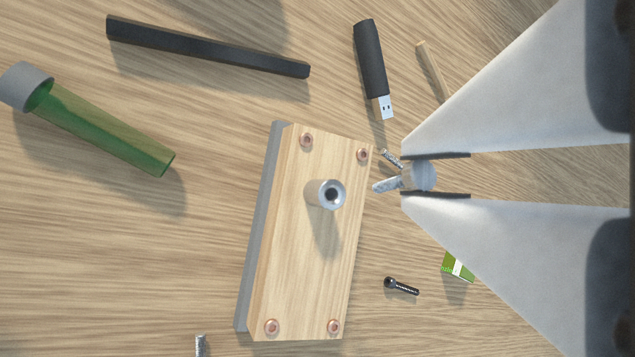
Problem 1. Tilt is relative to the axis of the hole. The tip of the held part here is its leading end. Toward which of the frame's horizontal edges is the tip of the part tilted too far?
Toward the bottom edge
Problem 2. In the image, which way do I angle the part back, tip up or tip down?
Tip up
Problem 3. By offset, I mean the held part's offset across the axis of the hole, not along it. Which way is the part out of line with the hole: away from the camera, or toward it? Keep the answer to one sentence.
It is out of line away from the camera.
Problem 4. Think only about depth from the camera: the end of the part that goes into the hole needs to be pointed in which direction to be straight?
Toward the camera
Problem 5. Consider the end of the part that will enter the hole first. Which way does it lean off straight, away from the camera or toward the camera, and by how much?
Away from the camera, 3°
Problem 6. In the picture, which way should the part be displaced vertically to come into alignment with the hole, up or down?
Down
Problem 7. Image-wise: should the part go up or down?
Down
